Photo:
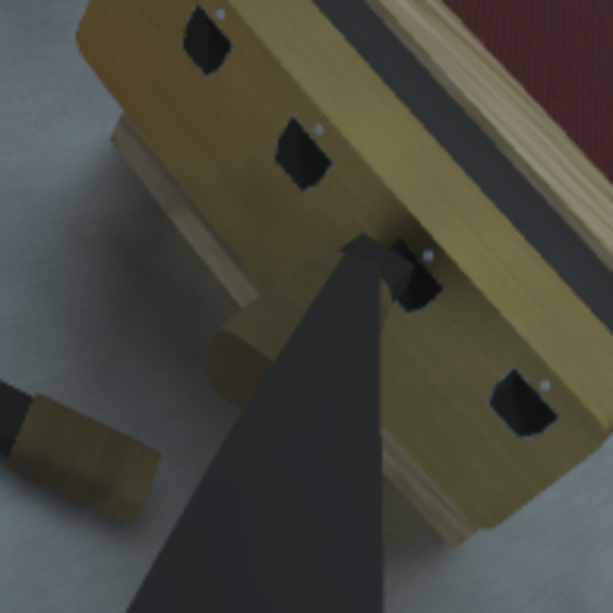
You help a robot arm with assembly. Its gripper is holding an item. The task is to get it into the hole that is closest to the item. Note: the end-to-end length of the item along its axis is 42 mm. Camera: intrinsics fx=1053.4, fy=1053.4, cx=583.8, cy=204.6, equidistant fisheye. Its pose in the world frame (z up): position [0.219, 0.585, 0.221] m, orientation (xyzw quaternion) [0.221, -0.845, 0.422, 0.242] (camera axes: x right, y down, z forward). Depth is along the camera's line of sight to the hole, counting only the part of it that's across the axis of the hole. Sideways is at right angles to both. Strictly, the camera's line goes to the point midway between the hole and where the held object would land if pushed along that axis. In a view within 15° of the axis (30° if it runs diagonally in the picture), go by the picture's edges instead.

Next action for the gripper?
Swing the item's tail end 5° toward the top of the picture, pivoting on its tip. Roll it 17° clockwise, as seen from its tail end. Move the item 4.2 mm toward the bottom of the picture and 1.5 mm nearer to the camera. Then guide it straight in.
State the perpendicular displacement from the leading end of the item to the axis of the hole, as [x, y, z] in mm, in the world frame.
[-4.2, 1.6, 0.5]
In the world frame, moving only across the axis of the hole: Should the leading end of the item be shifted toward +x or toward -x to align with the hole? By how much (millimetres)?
4.2 mm -x
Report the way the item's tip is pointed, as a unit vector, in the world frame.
[-0.27, -0.96, 0.00]
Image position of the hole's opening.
[406, 280]
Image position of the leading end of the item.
[381, 270]
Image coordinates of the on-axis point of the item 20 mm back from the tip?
[322, 317]
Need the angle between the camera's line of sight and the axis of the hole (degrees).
43
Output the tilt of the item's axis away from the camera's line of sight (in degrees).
42
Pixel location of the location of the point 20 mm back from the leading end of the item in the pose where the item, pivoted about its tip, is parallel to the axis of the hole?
[316, 310]
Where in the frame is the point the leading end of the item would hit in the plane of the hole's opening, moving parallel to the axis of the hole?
[390, 264]
